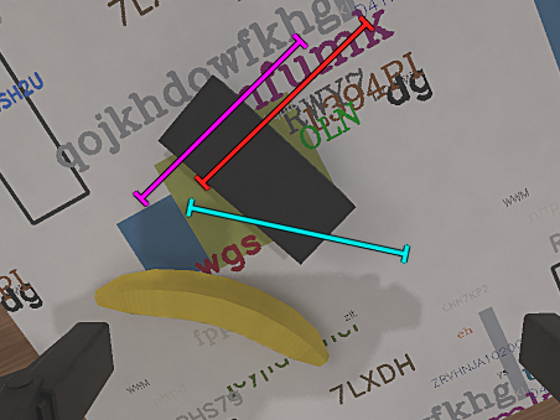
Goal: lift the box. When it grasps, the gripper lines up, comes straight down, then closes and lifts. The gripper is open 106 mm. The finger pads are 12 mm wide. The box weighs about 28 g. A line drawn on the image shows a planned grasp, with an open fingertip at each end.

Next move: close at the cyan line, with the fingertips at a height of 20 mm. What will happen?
It slips out as the fingers close.
